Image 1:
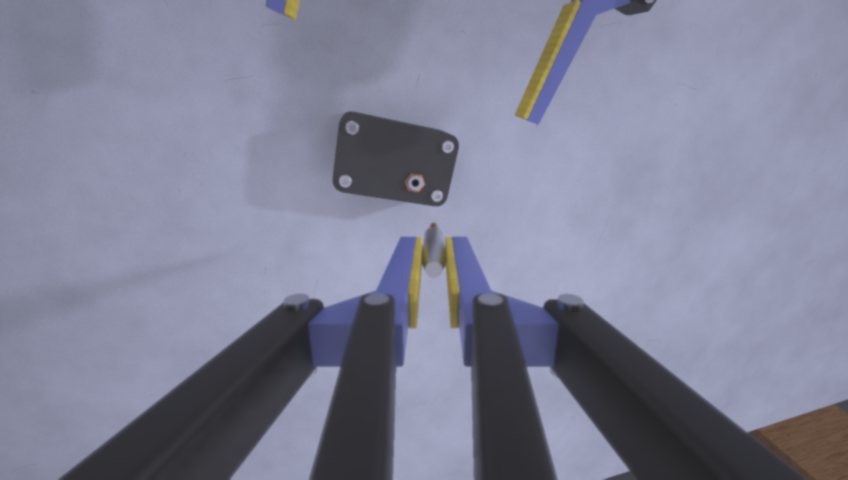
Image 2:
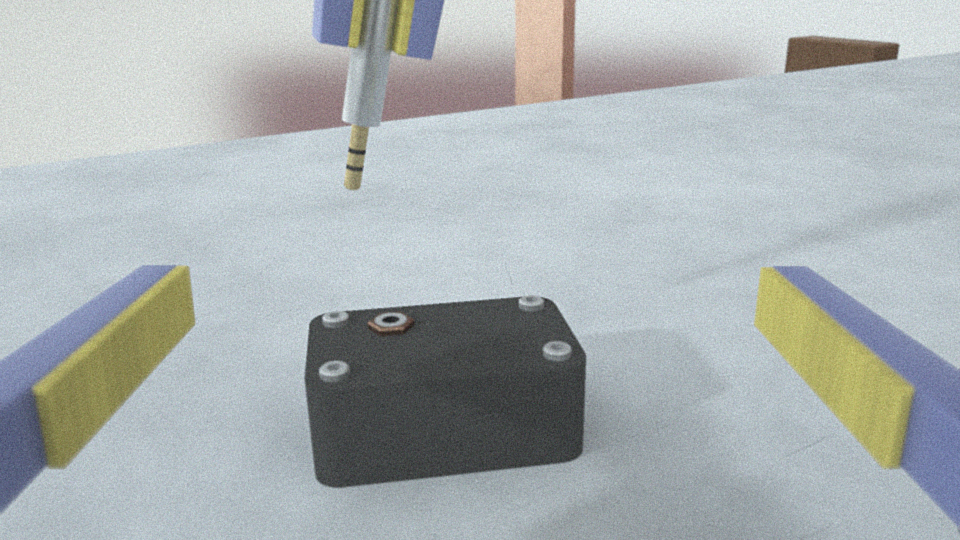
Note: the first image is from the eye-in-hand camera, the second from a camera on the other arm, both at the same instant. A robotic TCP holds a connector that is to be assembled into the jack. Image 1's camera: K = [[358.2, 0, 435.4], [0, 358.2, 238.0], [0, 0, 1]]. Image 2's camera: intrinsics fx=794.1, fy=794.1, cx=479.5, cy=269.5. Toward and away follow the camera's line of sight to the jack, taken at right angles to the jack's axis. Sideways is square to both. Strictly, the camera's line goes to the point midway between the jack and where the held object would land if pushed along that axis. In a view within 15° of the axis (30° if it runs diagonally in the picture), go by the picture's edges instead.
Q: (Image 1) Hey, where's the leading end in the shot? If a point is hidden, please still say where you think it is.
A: [433, 226]
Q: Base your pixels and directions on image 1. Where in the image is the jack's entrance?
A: [415, 183]
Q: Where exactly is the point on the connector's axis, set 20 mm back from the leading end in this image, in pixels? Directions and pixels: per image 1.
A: [433, 242]
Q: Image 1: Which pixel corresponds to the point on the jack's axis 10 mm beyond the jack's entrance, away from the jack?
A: [418, 188]
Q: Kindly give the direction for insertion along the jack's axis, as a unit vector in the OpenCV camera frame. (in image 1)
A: [-0.20, -0.37, 0.91]
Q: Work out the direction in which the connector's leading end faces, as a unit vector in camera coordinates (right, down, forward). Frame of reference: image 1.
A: [0.00, -0.31, 0.95]
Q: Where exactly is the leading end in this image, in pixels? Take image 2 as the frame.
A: [351, 188]
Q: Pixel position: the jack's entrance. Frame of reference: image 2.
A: [390, 319]
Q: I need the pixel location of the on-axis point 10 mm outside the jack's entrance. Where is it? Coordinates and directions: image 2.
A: [387, 274]
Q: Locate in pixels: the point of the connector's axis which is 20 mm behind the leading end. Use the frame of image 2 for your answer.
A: [365, 91]
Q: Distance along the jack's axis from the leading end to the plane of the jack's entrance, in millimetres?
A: 25.2 mm
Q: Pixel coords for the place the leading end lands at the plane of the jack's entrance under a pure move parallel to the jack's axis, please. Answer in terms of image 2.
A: [360, 300]
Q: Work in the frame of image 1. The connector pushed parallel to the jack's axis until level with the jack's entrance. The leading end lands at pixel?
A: [423, 208]
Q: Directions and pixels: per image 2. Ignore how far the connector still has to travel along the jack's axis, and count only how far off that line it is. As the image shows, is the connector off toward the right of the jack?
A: No
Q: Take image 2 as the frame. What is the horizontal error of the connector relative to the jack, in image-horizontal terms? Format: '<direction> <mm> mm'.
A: left 6.0 mm
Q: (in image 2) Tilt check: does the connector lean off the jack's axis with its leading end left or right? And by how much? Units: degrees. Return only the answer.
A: 12° left
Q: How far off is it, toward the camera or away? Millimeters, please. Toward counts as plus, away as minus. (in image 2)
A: -11.0 mm
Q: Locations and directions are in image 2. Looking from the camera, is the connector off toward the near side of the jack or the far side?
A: Far side
